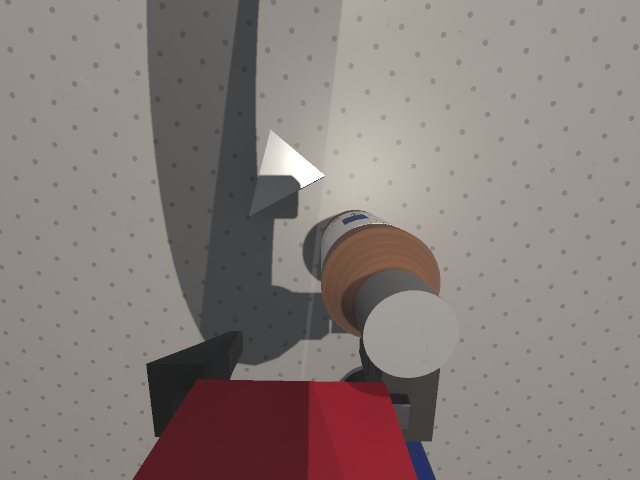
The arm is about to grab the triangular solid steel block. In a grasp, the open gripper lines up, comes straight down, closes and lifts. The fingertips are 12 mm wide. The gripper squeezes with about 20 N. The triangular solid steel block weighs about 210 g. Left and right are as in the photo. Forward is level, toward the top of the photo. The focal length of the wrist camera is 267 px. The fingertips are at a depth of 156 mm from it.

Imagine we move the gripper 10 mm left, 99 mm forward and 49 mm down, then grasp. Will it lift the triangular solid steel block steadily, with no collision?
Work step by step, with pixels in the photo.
Open fingertips: (240, 170) and (338, 172)
Their height above the table: 14 mm
Way in: clear.
The fingers overlap it by 8 mm from their tips.
Width at the pads: 44 mm
Once gripped, the pads press on it about 10° from head-on.
Weight: about 210 g
Center of mass: (283, 175), 7 mm horizontally from the middle of where it's gripped
The pads can hold that.
Answer: Yes.

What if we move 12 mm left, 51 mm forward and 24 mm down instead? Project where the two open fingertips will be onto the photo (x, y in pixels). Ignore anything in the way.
(230, 246) and (338, 248)

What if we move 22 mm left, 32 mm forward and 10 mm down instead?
(208, 283) and (322, 284)
